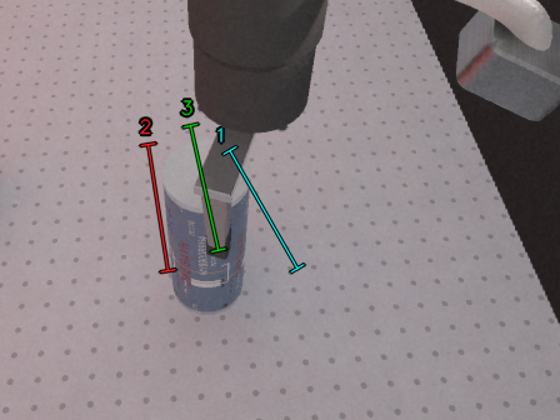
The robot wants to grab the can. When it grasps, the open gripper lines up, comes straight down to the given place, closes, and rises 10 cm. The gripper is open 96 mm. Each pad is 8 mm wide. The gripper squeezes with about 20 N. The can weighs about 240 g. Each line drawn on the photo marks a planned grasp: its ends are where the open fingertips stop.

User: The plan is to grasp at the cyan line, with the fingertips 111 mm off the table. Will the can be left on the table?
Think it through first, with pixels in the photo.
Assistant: Open fingertips: [229, 150] and [297, 268]
Way in: clear.
The fingers overlap it by 23 mm from their tips.
They only catch its edge, so the first finger pushes it aside.
Answer: Yes.
